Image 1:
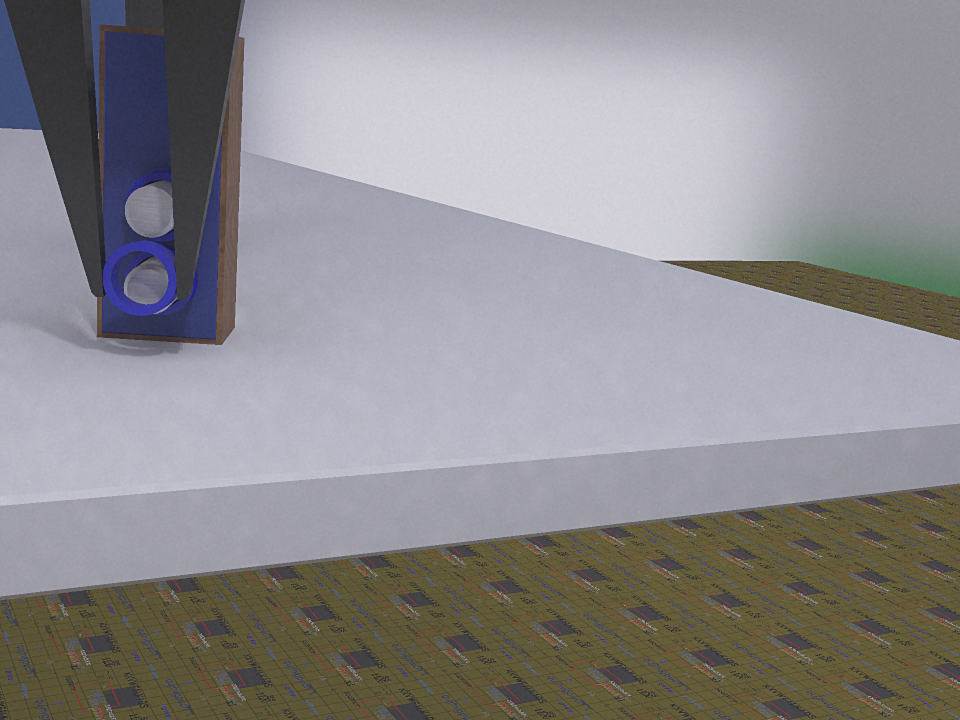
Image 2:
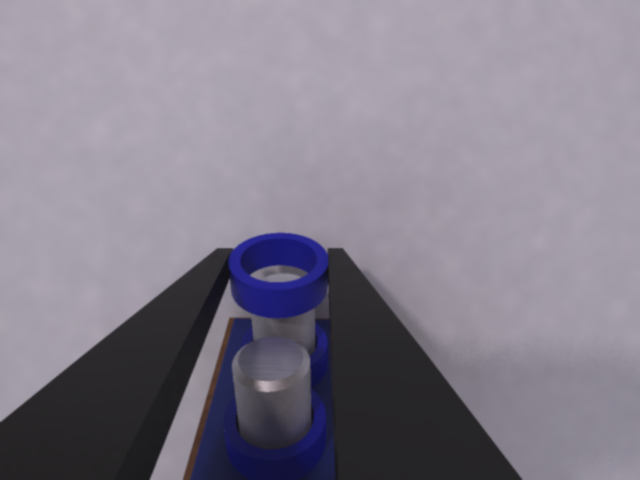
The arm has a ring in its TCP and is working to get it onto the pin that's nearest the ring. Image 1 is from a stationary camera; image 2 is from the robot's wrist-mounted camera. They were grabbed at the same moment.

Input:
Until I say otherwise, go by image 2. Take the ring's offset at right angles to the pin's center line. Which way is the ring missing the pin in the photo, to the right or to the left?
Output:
It's missing it to the left.

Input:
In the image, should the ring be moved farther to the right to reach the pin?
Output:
Yes

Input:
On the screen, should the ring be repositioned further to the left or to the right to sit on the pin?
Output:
It should be repositioned further to the right.

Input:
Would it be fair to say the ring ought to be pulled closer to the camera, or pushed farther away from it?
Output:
pushed

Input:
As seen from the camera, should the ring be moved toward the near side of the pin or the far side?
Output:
far

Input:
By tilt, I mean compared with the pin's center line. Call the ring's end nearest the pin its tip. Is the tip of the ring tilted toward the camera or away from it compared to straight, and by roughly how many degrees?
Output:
Away from the camera, 3°

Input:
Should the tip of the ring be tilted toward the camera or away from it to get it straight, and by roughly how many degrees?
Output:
Toward the camera, 3°

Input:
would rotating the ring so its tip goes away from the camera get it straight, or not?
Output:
no
